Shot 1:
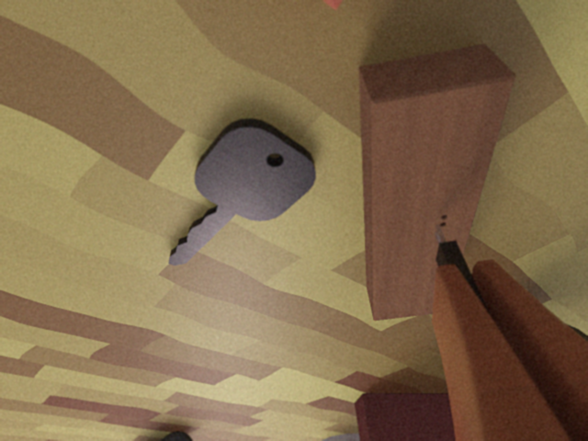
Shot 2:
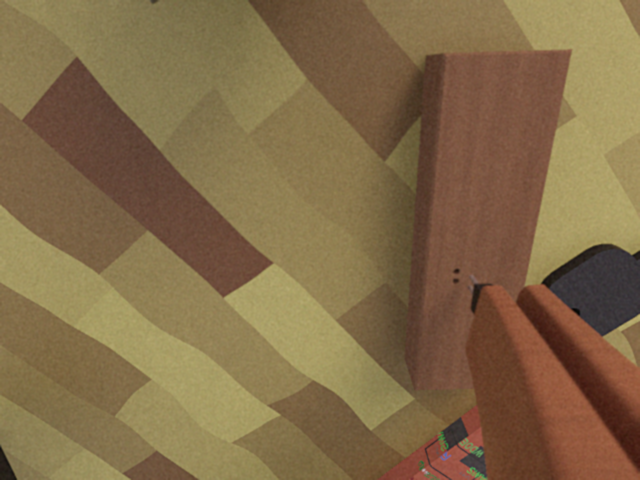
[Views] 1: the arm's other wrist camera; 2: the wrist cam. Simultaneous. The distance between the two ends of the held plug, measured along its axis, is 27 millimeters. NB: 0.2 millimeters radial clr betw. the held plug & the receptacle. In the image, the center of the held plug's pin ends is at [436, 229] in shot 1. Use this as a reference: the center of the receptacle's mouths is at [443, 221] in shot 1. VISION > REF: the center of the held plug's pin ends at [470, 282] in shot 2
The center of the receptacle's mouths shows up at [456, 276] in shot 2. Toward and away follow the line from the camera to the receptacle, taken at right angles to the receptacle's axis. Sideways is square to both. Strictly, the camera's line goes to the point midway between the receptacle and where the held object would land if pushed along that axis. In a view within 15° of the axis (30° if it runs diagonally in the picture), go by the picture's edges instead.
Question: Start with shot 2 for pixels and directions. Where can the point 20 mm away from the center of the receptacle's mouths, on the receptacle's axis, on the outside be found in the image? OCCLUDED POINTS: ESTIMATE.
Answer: [492, 329]
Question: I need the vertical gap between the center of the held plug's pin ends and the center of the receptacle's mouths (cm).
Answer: 0.23 cm
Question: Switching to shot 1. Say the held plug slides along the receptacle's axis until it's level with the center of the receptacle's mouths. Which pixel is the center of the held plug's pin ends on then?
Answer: [433, 222]
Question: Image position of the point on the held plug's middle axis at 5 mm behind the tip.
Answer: [443, 246]
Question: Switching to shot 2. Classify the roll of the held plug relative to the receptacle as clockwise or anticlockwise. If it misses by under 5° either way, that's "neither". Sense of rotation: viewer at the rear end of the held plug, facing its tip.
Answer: neither
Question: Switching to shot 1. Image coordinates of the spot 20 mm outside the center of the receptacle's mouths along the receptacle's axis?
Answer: [477, 296]
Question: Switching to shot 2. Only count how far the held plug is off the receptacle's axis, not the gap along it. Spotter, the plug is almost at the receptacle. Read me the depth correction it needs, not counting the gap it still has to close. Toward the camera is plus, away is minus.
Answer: +1.5 mm
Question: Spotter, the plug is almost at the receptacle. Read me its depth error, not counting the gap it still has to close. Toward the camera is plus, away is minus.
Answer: -1.5 mm
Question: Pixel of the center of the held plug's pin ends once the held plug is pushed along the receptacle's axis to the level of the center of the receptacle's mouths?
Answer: [466, 277]
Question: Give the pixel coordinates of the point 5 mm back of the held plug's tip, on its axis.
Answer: [478, 293]
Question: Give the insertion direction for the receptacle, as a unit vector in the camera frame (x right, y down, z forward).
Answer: [-0.01, -0.39, 0.92]
